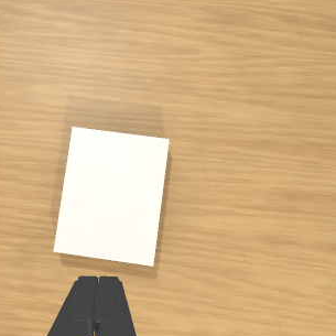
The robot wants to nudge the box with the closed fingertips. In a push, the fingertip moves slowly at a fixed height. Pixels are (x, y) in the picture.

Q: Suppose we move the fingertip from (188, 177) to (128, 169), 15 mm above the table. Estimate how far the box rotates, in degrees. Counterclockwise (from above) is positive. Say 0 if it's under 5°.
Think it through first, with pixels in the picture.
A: In the picture, it goes mostly left.
The center of mass is at (112, 195).
The push's line passes above the center of mass.
Pushing left, above the center of mass, turns it counterclockwise.
Answer: 20
